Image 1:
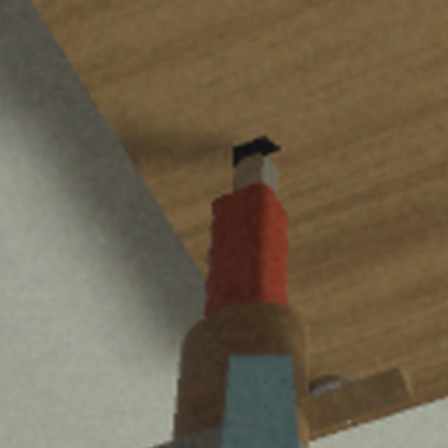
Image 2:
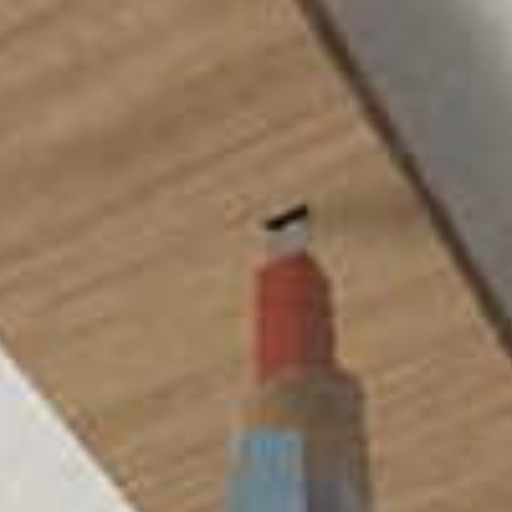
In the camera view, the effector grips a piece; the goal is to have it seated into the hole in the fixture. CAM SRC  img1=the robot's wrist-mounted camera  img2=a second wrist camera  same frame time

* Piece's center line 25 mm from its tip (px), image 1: [245, 327]
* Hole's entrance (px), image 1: [253, 150]
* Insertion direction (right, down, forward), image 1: [0.02, -0.54, 0.84]
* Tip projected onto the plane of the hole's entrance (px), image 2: [289, 220]
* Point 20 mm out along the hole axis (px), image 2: [295, 346]
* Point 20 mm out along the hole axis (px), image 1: [247, 278]
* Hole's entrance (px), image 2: [289, 220]
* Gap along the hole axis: 2 mm
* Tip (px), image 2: [290, 229]
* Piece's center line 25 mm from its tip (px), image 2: [297, 395]
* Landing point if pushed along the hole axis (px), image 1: [253, 150]
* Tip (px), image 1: [252, 159]
